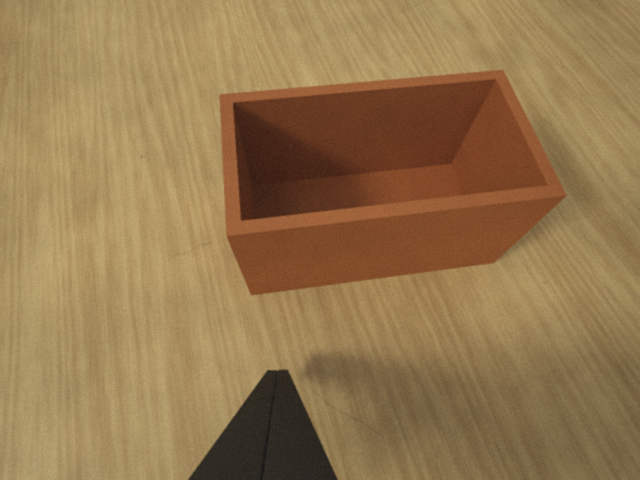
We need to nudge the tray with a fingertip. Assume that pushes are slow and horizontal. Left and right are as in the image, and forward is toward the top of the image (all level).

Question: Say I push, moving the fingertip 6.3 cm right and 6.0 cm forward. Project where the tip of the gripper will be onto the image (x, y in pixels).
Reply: (449, 214)

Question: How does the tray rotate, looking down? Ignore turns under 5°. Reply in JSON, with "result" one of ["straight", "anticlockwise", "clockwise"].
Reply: {"result": "anticlockwise"}
